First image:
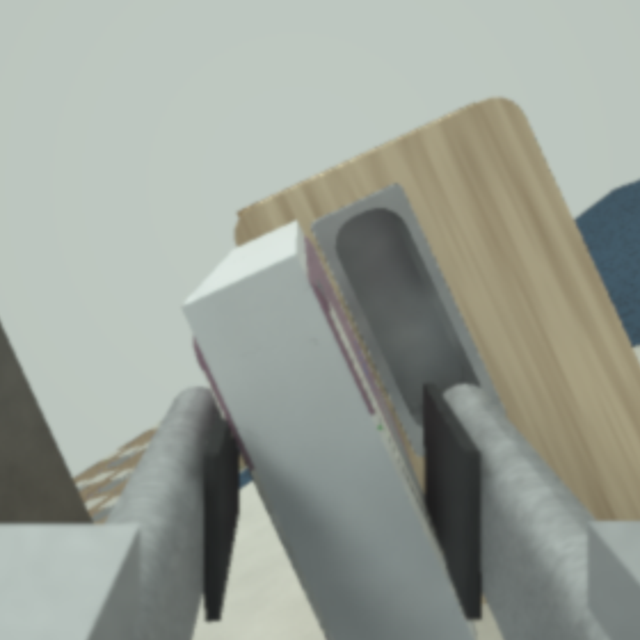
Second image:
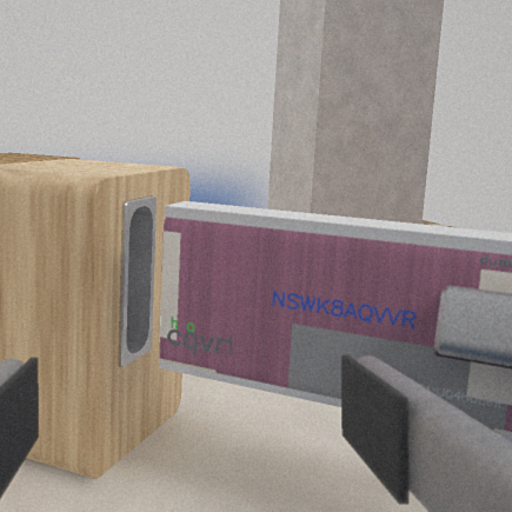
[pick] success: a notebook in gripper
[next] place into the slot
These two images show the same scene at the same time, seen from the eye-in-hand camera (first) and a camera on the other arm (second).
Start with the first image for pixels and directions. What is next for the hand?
Move the notebook 23 mm right and 4 mm up in the image. Then push it straight in.

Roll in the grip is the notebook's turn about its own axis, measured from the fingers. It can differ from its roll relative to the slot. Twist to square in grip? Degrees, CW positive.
+24°

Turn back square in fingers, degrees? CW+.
+24°
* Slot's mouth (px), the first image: (409, 320)
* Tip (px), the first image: (318, 350)
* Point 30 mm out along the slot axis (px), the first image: (422, 338)
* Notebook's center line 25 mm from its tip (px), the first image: (320, 369)
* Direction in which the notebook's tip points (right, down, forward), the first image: [0.00, 0.00, 1.00]
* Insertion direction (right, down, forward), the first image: [0.00, 0.00, 1.00]
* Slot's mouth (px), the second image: (139, 280)
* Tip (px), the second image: (172, 285)
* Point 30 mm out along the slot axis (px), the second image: (211, 291)
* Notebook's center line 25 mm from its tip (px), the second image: (240, 296)
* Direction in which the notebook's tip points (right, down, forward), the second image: [-0.89, -0.11, 0.43]
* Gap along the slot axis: 25 mm
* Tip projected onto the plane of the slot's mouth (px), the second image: (110, 275)
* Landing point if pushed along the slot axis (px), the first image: (316, 335)
